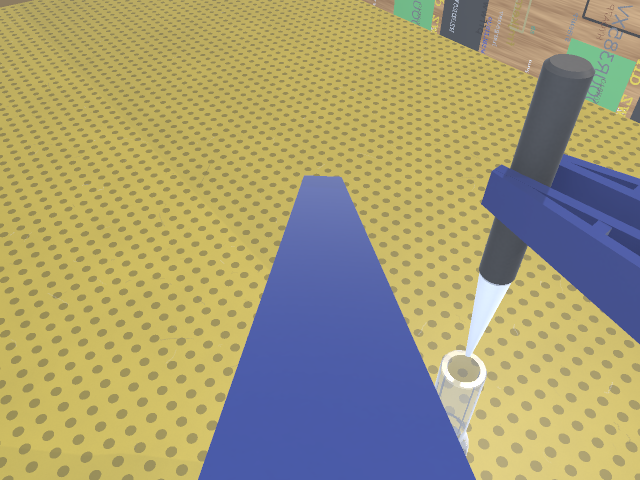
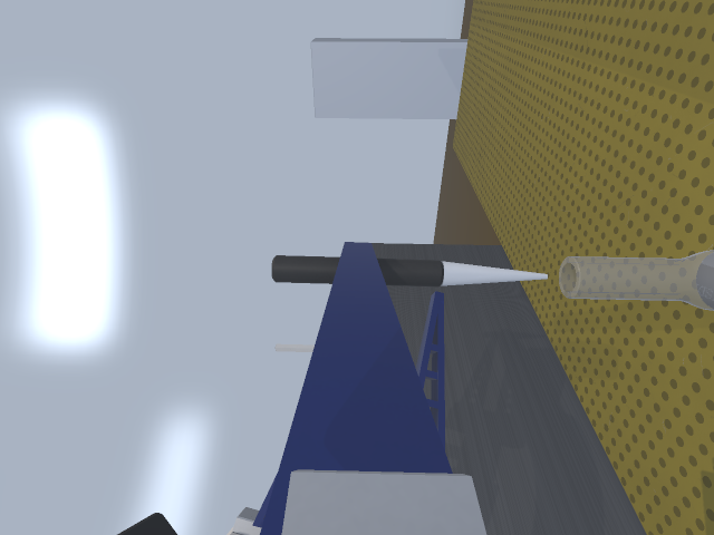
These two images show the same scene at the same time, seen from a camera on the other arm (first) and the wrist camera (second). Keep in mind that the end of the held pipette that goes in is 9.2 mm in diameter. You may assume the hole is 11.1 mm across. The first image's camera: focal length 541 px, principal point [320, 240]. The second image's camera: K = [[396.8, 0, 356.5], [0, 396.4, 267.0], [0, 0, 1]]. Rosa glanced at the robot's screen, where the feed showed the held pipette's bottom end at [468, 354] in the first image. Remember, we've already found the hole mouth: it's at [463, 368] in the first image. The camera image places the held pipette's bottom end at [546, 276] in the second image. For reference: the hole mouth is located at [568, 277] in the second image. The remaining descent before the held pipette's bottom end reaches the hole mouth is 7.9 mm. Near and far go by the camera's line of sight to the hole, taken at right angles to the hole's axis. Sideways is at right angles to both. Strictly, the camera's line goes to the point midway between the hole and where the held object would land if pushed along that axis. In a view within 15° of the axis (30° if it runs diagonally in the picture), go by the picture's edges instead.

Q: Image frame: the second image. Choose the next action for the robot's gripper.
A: It's lined up and straight, so push it straight in.
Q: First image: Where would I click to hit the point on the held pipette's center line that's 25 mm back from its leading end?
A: [485, 305]
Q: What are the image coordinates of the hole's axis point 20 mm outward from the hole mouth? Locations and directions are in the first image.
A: [475, 332]
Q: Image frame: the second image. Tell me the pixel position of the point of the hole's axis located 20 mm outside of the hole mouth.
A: [513, 276]
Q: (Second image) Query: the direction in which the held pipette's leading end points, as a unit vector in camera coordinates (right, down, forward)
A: [1.00, 0.03, -0.01]
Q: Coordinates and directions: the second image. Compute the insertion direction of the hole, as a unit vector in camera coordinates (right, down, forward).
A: [1.00, 0.02, -0.03]
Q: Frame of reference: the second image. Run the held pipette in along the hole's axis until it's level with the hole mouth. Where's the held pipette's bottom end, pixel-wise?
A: [568, 277]
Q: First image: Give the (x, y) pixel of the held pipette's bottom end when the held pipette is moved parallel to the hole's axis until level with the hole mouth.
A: [463, 368]
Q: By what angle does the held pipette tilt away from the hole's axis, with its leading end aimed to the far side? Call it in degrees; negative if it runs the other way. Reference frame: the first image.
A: -0.6
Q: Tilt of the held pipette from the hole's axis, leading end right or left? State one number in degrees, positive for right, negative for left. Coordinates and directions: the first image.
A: -0.9
